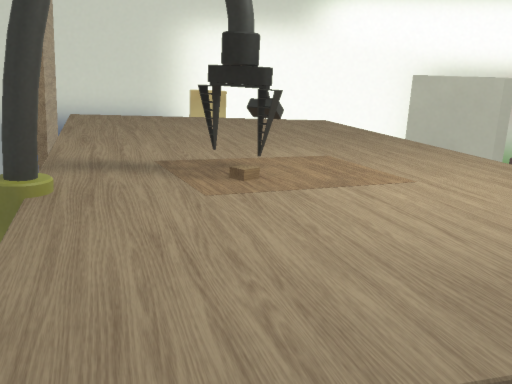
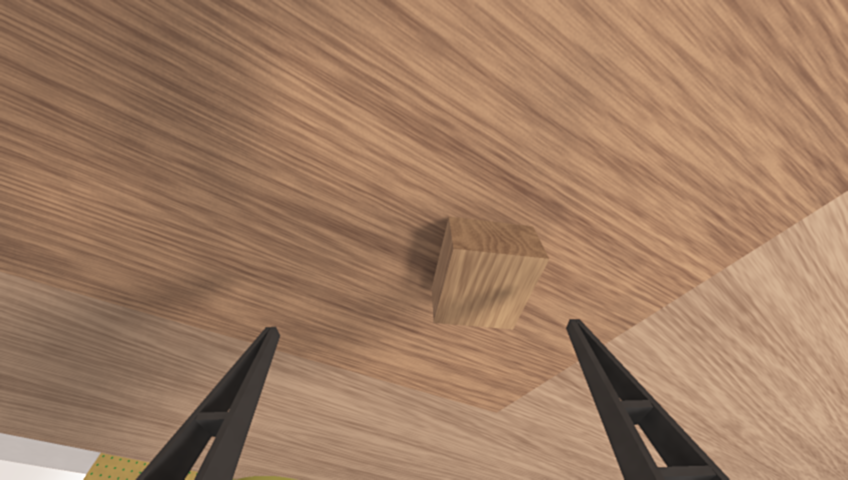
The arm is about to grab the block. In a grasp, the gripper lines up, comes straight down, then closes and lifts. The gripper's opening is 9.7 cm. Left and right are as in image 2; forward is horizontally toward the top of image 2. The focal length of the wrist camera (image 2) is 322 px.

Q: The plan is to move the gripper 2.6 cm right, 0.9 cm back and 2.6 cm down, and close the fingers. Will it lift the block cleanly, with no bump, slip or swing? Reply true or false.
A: true

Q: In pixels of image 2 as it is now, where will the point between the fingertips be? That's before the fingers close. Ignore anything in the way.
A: [485, 288]

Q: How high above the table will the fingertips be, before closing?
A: 1.7 cm
